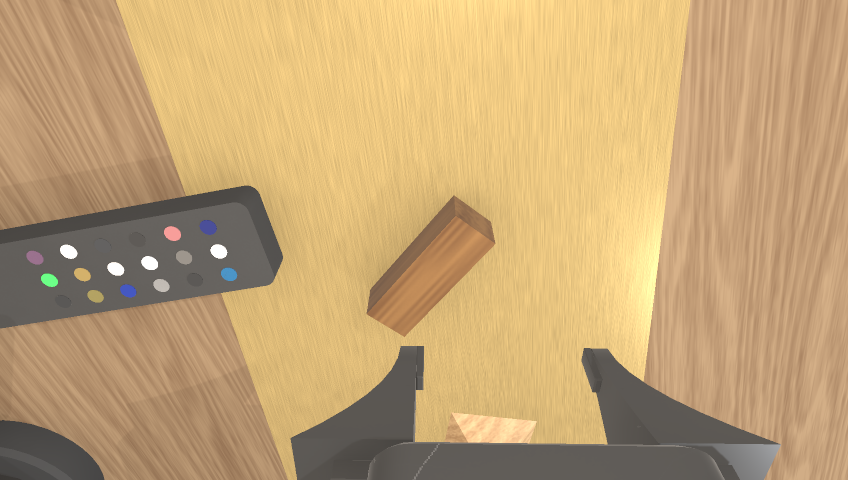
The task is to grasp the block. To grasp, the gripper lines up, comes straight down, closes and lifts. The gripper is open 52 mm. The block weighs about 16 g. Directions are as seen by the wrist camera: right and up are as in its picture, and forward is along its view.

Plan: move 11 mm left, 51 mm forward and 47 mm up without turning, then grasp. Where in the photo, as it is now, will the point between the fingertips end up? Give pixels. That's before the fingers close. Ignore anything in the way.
(459, 217)

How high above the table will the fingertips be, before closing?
13 mm

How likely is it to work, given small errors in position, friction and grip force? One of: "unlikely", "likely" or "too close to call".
unlikely
